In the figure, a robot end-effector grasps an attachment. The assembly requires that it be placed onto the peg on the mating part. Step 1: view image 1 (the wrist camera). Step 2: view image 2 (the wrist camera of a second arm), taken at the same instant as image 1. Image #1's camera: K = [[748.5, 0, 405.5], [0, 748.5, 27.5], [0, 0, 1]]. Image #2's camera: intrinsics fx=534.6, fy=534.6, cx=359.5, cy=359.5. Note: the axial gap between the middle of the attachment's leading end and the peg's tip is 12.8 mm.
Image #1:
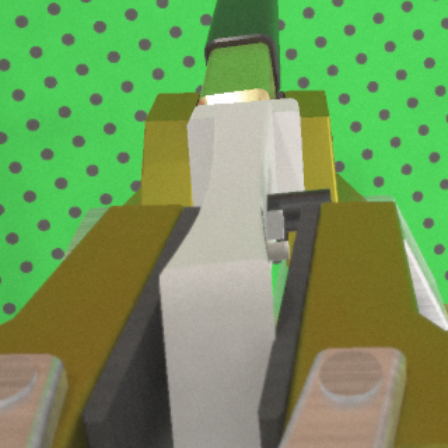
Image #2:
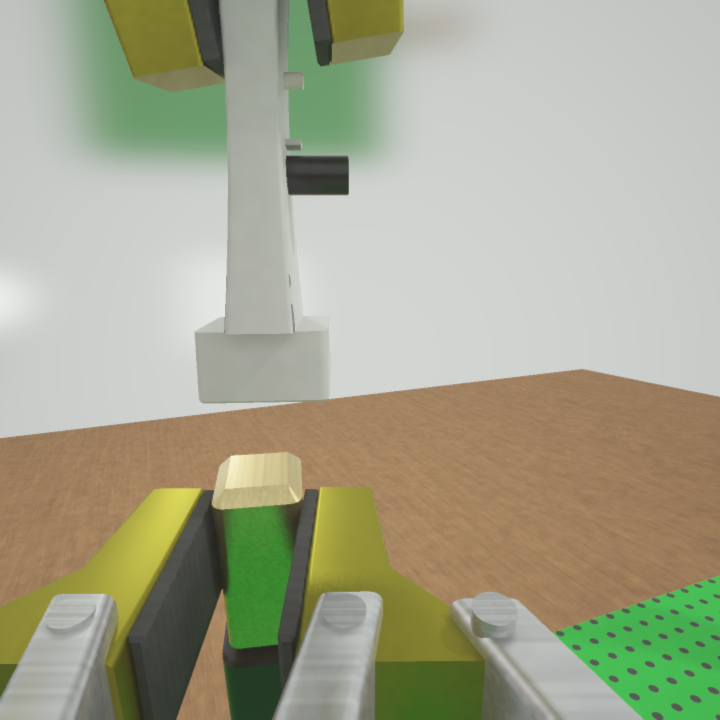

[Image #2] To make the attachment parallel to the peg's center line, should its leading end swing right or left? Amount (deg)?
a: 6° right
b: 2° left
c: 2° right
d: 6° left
c

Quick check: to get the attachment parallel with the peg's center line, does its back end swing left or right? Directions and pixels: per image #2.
Left

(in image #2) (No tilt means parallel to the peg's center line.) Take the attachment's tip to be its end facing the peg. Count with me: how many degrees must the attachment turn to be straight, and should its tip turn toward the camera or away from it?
10 degrees, away from the camera.

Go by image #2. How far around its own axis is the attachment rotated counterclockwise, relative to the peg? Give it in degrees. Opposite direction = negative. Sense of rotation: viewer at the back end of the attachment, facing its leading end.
-4

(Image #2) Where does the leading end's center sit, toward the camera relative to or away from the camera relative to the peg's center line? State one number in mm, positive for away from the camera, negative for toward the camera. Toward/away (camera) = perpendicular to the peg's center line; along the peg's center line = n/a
1.2

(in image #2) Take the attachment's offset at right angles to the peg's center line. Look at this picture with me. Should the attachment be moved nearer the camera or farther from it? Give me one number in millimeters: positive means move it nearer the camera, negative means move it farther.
+1.2 mm
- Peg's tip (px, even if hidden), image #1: (237,128)
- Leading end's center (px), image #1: (249,150)
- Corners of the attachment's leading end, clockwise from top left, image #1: (192,105), (297,97), (303,194), (200,204)
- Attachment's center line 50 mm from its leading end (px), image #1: (234,292)
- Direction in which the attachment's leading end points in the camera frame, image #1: [-0.17, -0.13, 0.98]
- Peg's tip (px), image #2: (258,469)
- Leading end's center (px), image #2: (271,386)
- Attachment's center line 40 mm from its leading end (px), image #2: (259,90)
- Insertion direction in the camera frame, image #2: [0.00, 0.93, 0.36]
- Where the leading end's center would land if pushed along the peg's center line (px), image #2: (276,462)
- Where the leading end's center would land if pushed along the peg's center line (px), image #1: (251,119)
